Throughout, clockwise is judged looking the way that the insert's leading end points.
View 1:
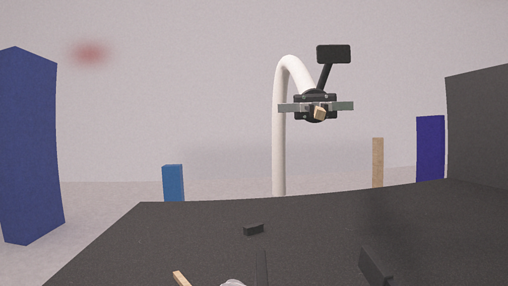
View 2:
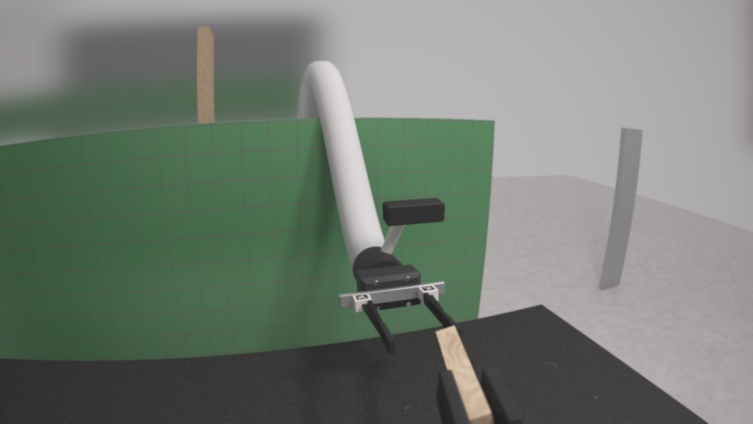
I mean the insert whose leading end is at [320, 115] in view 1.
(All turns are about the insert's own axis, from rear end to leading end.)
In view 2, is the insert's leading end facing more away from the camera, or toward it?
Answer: away
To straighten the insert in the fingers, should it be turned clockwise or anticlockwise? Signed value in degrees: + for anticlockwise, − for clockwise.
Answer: -19
